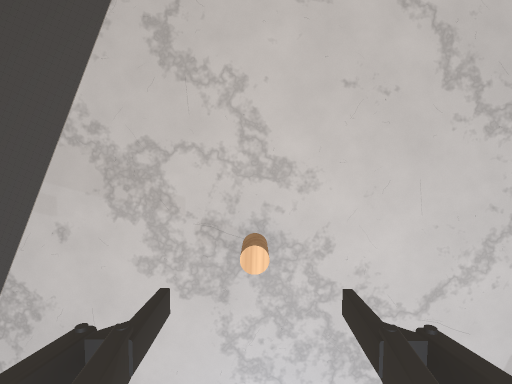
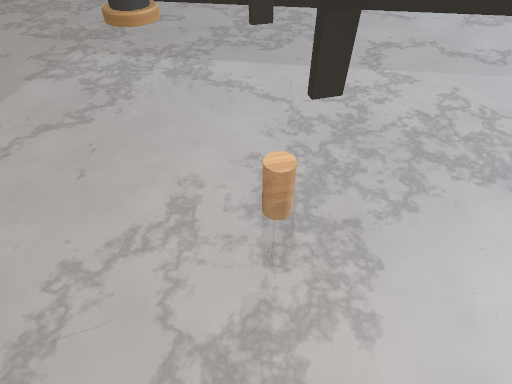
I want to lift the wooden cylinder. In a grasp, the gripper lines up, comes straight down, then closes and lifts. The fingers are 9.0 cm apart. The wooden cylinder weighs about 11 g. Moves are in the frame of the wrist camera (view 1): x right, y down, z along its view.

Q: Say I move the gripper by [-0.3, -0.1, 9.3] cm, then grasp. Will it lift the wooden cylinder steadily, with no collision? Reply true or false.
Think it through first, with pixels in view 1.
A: Open fingertips: [198, 260] and [306, 260]
Their height above the table: 2.3 cm
Way in: clear.
The fingers overlap it by 2.2 cm from their tips.
Width at the pads: 2.2 cm
Once gripped, the pads press on it about 5° from head-on.
Weight: about 11 g
Center of mass: [254, 252], 0.7 cm horizontally from the middle of where it's gripped
The pads can hold that.
Answer: true
